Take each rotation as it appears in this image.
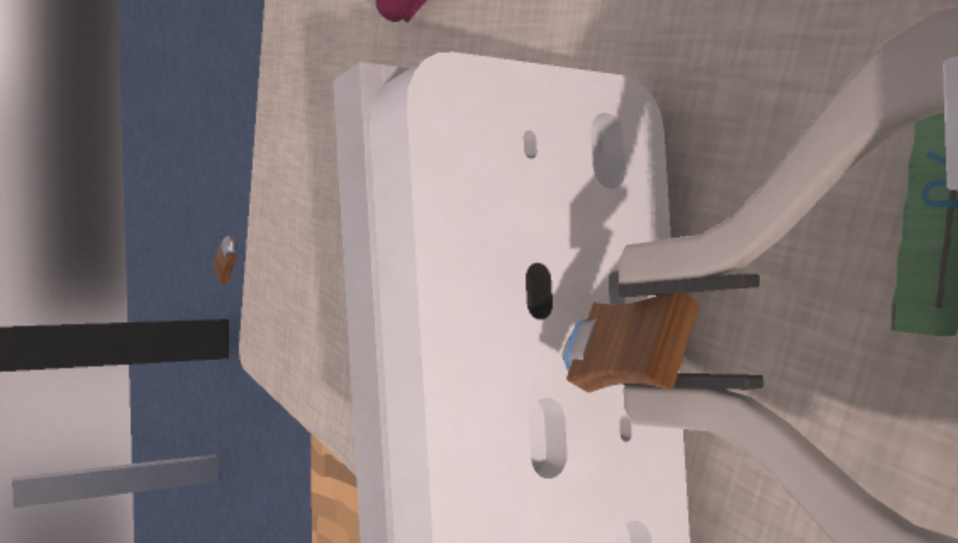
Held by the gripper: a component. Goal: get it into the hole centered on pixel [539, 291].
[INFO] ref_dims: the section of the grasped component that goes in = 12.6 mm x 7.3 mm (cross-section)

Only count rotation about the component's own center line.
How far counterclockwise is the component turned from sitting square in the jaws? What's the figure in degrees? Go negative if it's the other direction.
-30
